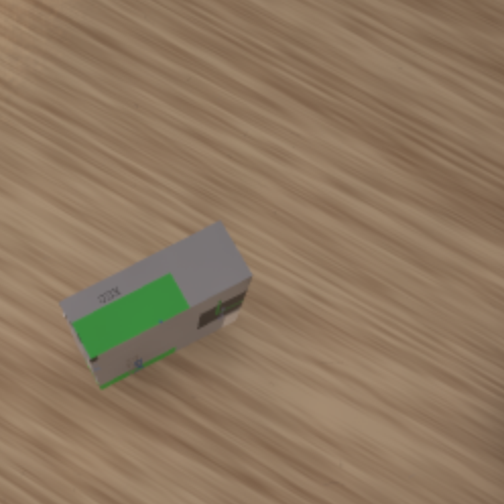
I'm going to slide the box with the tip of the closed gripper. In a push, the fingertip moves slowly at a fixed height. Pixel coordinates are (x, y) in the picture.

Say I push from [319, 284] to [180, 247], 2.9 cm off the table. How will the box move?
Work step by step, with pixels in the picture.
In the picture, it goes mostly left.
The center of mass is at [155, 312]. Projected to the push's height, it's at [155, 306].
The push's line passes above the center of mass.
Pushing left, above the center of mass, turns it counterclockwise.
Answer: It slides, and turns counterclockwise by about 30° (seen from above).
